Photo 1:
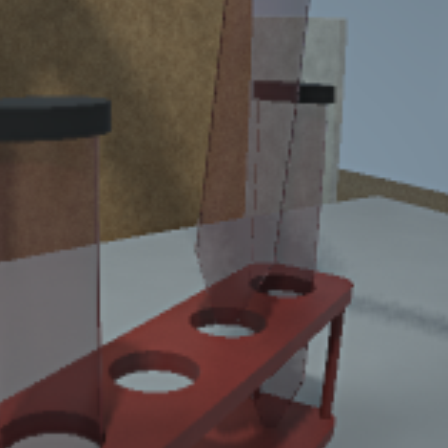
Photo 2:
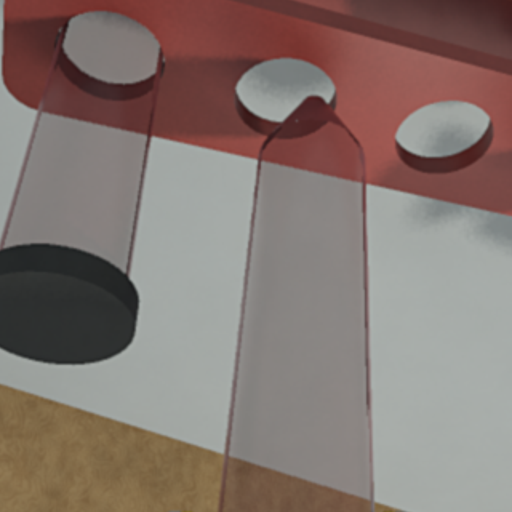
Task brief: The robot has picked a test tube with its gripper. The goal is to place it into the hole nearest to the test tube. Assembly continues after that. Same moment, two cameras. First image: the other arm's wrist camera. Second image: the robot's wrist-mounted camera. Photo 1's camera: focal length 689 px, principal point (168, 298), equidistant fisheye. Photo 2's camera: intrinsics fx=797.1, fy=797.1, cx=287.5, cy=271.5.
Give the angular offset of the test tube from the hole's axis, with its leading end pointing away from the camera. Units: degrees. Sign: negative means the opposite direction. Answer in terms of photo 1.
-2
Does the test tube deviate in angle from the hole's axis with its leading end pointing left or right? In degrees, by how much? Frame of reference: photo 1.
left, 5°
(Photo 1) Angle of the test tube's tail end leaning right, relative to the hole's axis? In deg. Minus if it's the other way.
5
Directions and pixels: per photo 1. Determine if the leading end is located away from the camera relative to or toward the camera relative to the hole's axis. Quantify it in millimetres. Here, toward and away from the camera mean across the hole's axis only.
toward, 7 mm
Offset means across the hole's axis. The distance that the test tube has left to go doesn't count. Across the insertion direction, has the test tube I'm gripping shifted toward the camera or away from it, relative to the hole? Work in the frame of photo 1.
It has shifted toward the camera.
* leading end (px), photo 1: (225, 323)
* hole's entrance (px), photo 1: (228, 321)
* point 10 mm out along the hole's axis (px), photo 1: (229, 290)
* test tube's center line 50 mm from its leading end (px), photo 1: (248, 157)
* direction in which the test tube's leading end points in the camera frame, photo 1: [-0.11, 0.94, 0.32]
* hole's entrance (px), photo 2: (285, 100)
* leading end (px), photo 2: (314, 105)
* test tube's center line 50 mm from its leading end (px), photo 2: (307, 260)
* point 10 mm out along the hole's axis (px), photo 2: (285, 129)
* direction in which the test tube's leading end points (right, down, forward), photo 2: [0.05, -0.74, 0.67]
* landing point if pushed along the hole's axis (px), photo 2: (314, 99)
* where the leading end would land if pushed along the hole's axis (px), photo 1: (225, 329)
